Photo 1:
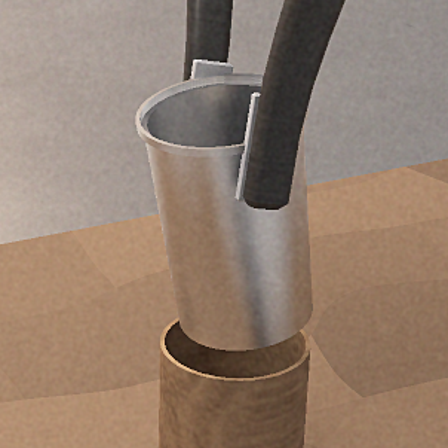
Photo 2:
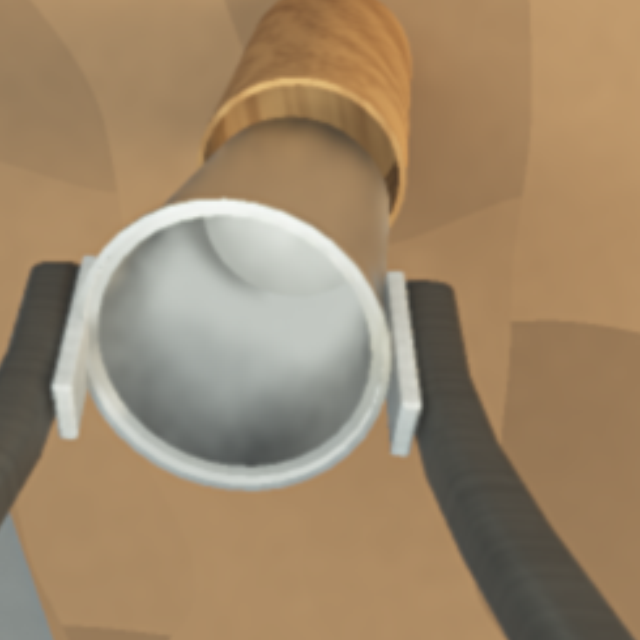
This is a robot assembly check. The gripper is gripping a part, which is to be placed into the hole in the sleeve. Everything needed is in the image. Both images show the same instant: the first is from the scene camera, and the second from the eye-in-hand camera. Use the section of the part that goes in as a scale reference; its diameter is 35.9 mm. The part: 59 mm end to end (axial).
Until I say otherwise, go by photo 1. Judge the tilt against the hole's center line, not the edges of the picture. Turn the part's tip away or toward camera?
toward
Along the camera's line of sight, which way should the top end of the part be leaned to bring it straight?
Away from the camera
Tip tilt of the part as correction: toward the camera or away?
As correction, the tip should be tilted 5° toward the camera.
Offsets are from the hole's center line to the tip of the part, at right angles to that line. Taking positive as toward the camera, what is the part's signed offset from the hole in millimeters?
-1 mm
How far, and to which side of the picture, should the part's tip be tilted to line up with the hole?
8° to the left
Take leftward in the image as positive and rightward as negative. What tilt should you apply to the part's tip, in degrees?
8°
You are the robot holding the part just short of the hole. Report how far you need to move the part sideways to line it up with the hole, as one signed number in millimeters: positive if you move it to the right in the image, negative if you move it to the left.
-2 mm
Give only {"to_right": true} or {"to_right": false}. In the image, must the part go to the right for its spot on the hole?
{"to_right": false}
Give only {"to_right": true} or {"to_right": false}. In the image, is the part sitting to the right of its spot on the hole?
{"to_right": true}
